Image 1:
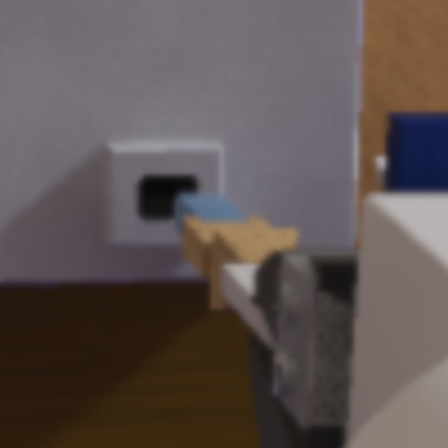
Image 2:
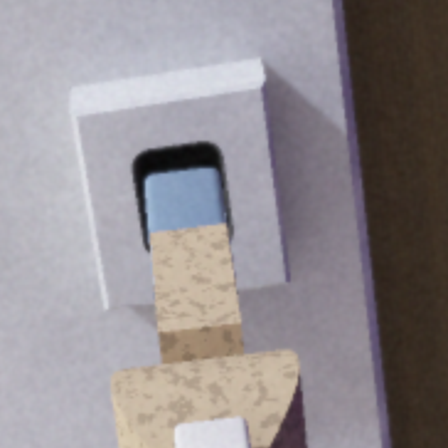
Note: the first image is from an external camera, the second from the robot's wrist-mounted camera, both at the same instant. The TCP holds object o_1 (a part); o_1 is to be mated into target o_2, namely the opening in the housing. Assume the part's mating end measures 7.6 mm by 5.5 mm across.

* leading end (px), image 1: (199,212)
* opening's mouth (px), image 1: (167,197)
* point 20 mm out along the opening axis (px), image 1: (195,227)
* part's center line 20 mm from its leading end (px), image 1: (229,243)
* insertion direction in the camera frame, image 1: [-0.09, -0.25, 0.96]
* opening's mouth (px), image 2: (183,200)
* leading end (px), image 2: (186,217)
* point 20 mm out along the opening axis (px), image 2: (195,313)
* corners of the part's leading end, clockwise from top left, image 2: (143,173), (218,164), (229,259), (155,268)
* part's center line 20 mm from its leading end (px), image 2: (200,339)
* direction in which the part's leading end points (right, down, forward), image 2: [-0.02, -0.50, 0.87]
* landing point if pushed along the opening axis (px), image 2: (180,165)
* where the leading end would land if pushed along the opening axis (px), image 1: (186,198)

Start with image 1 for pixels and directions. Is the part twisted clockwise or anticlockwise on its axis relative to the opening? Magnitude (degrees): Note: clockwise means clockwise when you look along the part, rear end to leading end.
2° clockwise

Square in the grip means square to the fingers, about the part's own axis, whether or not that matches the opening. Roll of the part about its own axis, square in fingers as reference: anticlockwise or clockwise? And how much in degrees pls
0°

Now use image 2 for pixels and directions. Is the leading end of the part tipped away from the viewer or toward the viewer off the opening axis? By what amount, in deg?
0°
